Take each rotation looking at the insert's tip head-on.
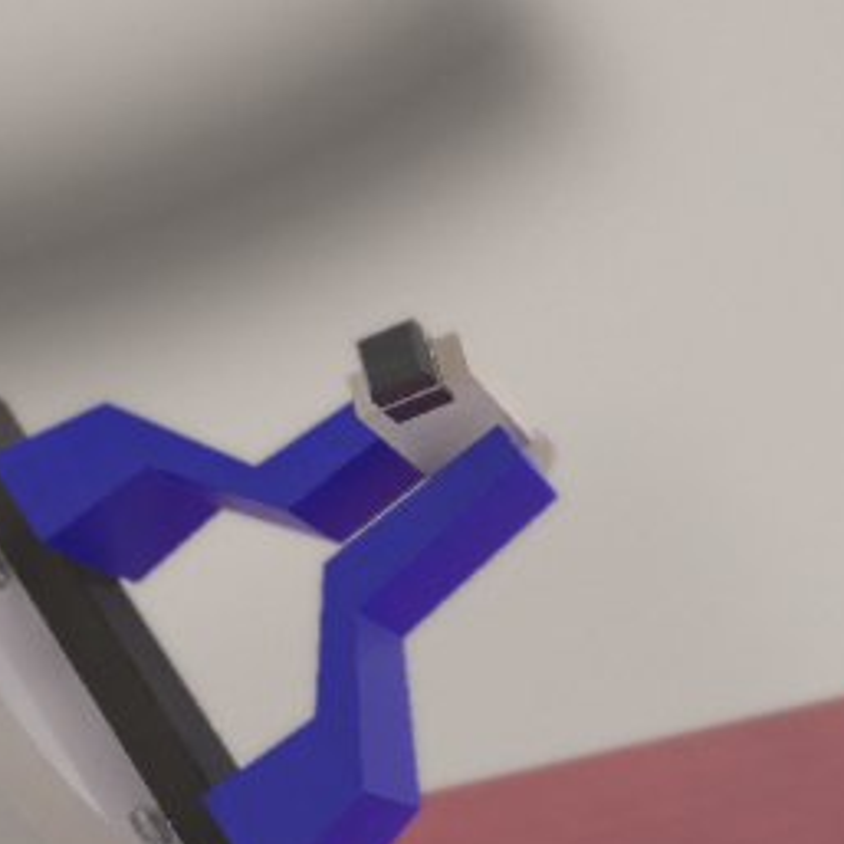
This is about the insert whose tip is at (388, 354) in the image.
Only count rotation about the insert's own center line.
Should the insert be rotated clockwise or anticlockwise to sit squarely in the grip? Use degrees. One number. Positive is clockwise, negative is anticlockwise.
-17.5

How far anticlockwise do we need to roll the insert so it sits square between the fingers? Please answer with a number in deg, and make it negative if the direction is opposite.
17.5
